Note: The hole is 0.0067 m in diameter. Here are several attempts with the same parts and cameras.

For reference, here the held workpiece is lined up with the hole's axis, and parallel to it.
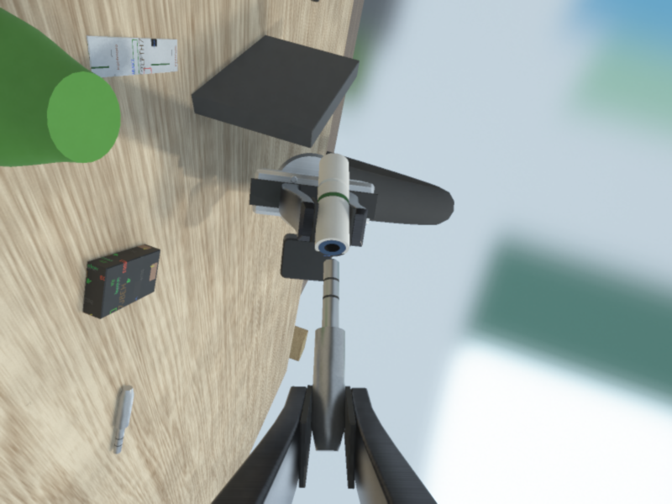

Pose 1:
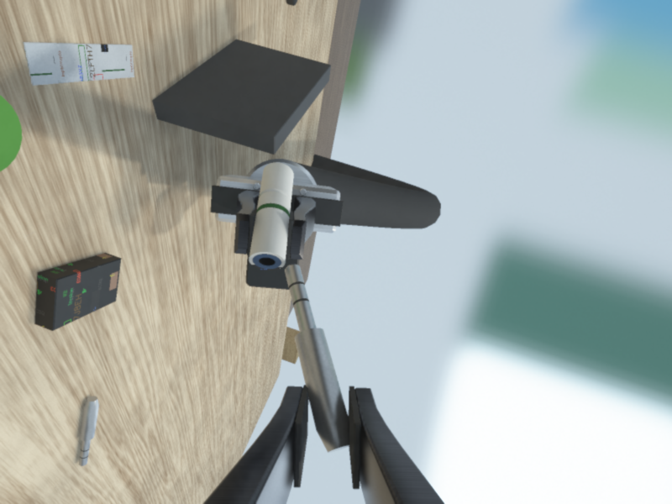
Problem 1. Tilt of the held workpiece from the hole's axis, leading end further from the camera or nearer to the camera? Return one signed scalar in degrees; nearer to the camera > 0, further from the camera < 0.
-4
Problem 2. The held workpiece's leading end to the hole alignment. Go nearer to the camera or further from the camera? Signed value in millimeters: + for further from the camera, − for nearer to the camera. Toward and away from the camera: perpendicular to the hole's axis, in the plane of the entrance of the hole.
-1
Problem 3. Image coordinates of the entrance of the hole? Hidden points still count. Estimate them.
x=267, y=261
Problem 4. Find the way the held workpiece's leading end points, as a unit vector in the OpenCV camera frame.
[-0.27, -0.81, 0.53]

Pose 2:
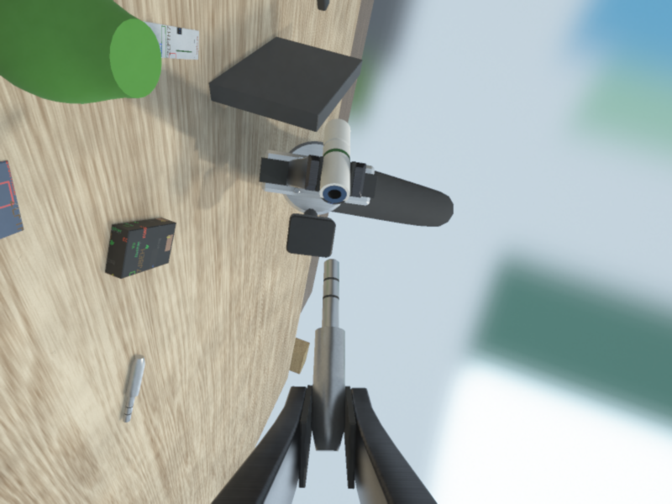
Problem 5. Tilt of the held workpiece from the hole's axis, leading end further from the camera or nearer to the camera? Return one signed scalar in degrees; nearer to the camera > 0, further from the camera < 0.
3
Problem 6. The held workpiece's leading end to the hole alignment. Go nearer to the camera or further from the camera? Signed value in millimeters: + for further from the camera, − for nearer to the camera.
3
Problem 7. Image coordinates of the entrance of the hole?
x=334, y=194
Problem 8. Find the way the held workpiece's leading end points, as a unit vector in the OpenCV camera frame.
[0.02, -0.85, 0.52]

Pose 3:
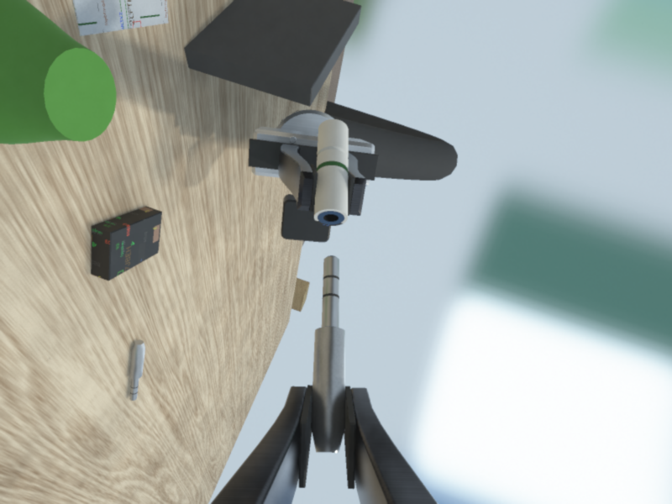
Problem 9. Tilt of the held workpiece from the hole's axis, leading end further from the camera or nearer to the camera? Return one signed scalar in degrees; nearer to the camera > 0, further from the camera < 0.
-4
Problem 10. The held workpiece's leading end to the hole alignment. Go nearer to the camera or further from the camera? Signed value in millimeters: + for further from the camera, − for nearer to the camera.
2
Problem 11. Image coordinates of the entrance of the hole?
x=330, y=217
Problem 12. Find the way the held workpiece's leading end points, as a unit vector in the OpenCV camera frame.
[0.02, -0.88, 0.48]

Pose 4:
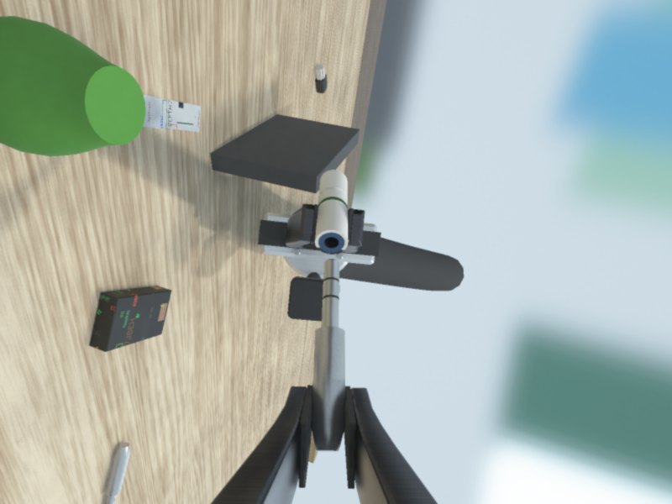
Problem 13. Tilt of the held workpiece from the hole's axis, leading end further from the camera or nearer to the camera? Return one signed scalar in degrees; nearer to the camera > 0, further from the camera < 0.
14
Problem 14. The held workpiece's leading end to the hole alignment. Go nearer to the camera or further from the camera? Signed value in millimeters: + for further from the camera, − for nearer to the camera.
1
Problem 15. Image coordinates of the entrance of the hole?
x=331, y=242
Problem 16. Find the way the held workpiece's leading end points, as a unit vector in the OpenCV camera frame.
[0.02, -0.85, 0.52]

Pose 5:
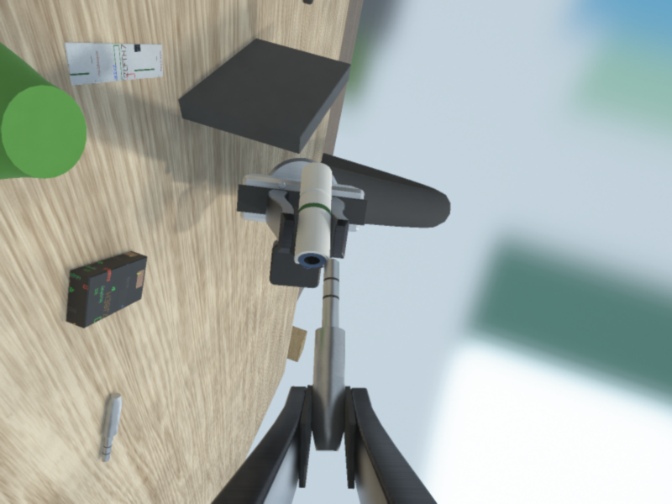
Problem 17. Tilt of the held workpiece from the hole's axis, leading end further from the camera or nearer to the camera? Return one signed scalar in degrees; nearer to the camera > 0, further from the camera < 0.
0
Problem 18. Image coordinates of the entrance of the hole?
x=312, y=260
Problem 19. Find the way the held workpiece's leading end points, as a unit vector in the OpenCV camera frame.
[0.02, -0.85, 0.52]

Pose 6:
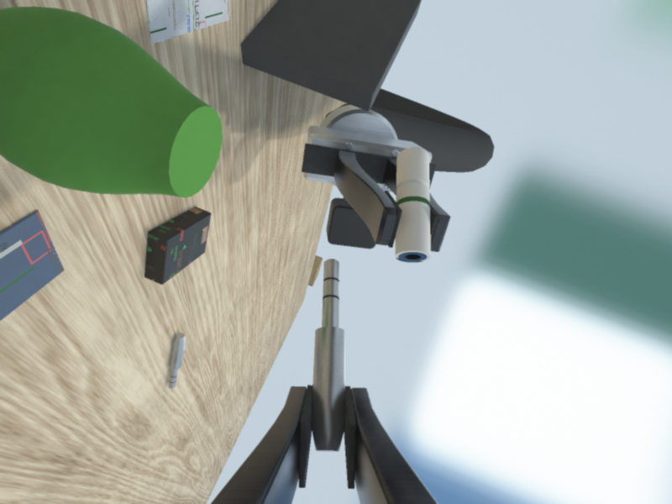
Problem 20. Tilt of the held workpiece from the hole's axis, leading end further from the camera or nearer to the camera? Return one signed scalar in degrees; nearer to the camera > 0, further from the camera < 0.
-12
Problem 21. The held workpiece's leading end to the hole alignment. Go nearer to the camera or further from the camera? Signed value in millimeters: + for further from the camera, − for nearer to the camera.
4
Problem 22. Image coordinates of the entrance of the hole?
x=412, y=256
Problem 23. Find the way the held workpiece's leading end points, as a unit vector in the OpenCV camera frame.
[0.02, -0.85, 0.52]

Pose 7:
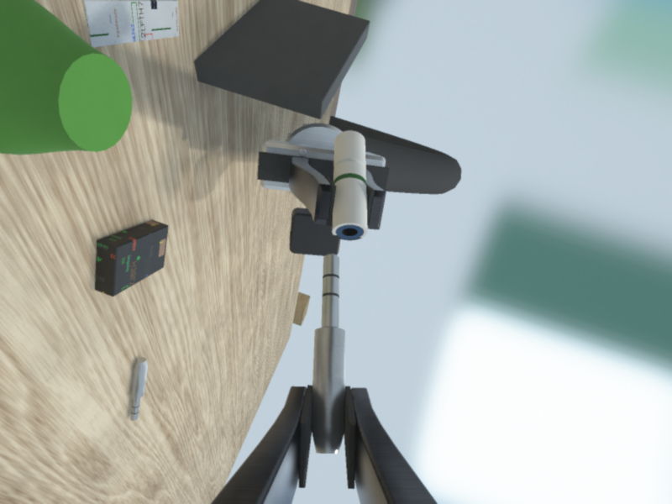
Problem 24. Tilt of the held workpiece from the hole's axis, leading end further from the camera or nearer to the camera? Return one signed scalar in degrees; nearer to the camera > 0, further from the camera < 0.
0
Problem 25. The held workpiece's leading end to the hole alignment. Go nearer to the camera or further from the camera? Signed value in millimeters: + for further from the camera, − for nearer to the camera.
1
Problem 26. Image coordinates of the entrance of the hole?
x=349, y=232
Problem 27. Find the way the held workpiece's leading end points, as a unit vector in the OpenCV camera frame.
[0.02, -0.90, 0.44]
